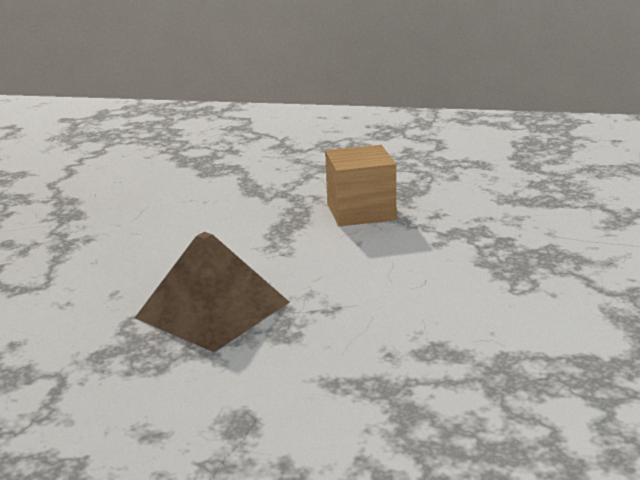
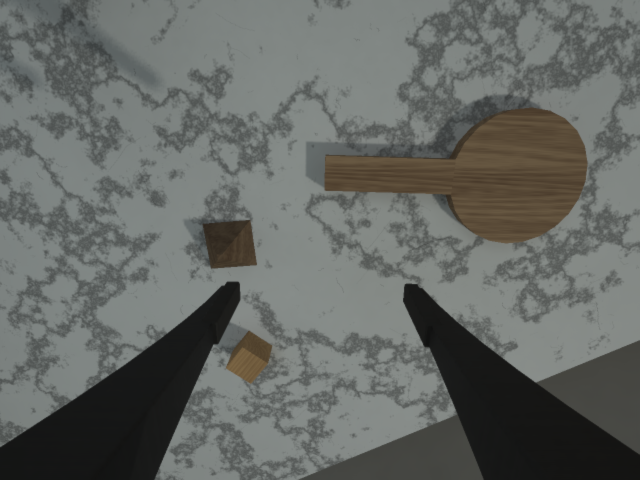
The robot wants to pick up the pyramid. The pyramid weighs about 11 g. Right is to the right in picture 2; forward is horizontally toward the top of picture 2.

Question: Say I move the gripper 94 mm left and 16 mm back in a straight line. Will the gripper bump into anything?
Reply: No
